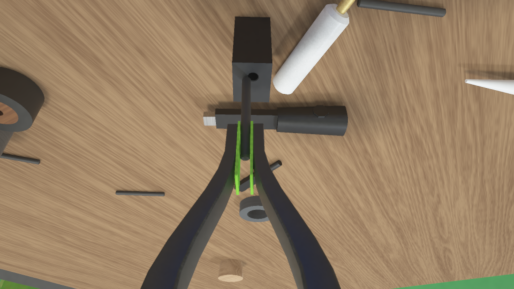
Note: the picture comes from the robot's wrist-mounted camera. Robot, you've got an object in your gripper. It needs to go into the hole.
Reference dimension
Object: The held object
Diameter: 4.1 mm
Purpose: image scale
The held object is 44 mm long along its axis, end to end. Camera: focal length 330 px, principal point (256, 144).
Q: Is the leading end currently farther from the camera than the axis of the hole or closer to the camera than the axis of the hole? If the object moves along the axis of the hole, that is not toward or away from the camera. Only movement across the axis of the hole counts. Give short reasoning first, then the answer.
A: Leading end at (246, 79), hole at (252, 77)
Gap along the axis ≈ 0.2 mm
Pushed straight in, it lands at (246, 79)
Its miss has a component of 2.3 px farther from the camera
Scale that way ≈ 1.66 px/mm
Offset = 2.3 / 1.66 = 1.4 mm
Answer: farther
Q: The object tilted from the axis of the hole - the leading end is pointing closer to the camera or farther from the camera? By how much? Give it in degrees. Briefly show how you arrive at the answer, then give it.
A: Leading end at (246, 79)
30 mm back along its center line: (245, 129)
If it were straight, that would be at (245, 129)
The difference has a component of 0.0 px closer to the camera
At about 1.58 px/mm, that's 0.0 / 1.58 = 0.0 mm
Its rear end leans asin(0.0 / 30) = 0° that way
Answer: 0°
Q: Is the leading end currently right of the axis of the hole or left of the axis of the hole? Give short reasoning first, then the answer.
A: Leading end at (246, 79), hole at (252, 77)
Gap along the axis ≈ 0.2 mm
Pushed straight in, it lands at (246, 79)
Its miss has a component of 6.4 px left
Scale that way ≈ 2.18 px/mm
Offset = 6.4 / 2.18 = 2.9 mm
Answer: left
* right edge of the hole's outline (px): (258, 77)
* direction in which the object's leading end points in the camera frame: [-0.01, -0.80, 0.61]
